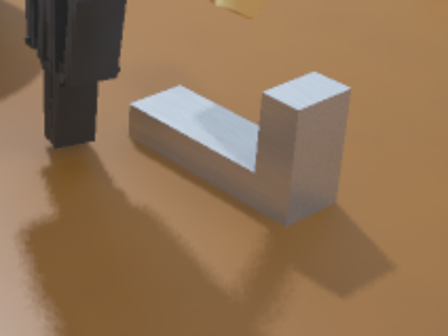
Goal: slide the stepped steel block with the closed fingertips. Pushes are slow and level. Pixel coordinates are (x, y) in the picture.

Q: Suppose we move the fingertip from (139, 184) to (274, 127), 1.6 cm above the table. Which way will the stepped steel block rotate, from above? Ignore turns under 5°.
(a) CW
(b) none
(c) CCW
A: a
